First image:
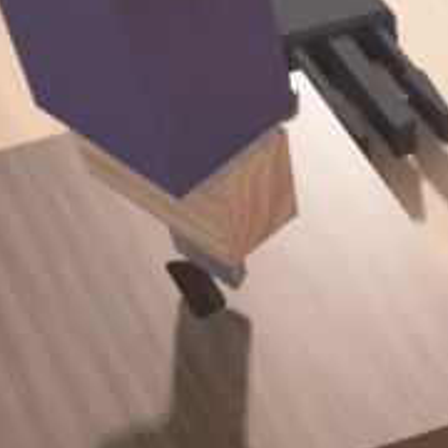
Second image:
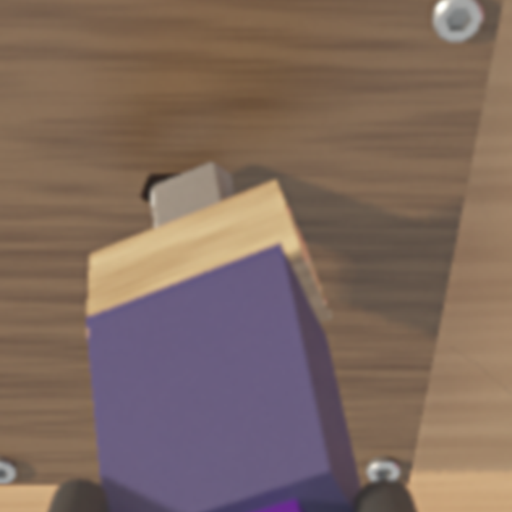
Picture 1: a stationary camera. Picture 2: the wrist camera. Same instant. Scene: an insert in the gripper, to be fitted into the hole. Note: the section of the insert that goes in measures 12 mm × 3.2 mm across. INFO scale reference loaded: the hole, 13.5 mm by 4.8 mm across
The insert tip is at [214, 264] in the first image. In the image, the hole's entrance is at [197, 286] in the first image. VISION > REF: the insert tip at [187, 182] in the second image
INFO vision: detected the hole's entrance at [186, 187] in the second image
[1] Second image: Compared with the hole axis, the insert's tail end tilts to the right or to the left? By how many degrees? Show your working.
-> Tip at [187, 182]
50 mm back along its center line: [235, 481]
If it were straight, that would be at [175, 447]
The difference has a component of 63.0 px to the right
At about 8.82 px/mm, that's 63.0 / 8.82 = 7.1 mm
Its tail end leans asin(7.1 / 50) = 8° that way, so its tip points to the left
Answer: right, 8 deg
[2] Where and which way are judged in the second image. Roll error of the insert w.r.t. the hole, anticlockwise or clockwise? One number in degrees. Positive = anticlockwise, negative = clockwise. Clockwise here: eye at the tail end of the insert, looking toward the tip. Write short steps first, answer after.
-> Across its tip, its midline runs from [151, 196] to [223, 167]
Matched to the hole, that would run from [147, 185] to [226, 178]
So it's rolled about 22° anticlockwise
Answer: 22
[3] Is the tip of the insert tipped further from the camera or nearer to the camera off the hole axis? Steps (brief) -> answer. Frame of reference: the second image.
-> If it were straight, the insert would be seen about 34° from end-on
It's seen about 42° from end-on
Its tail end leans 42 - 34 = 8° further from the camera, so its tip points nearer to the camera
Answer: nearer
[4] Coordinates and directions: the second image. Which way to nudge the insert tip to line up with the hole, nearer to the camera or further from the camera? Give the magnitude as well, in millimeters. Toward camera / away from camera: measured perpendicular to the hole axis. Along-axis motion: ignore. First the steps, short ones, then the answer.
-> The second image: tip at [187, 182], hole at [186, 187]
The first image: tip at [214, 264], hole at [197, 286]
Let g be the gap along the axis, d the offset away from the second image's camera, and s the offset to the right in the second image
s ≈ 0.0 mm
In the second image it looks -0.7 mm out along the axis: 0.56 g + 0.83 d = -0.7
In the first image it looks 2.5 mm out along the axis: 0.81 g - 0.09 d - 0.58 s = 2.5
Solving: g = 2.8 mm, d = -2.7 mm
Answer: further, 2.7 mm
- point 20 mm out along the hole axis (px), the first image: [173, 152]
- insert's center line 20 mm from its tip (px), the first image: [178, 147]
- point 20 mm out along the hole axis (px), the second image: [183, 277]
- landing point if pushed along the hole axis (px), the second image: [187, 170]
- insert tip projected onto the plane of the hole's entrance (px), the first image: [217, 281]
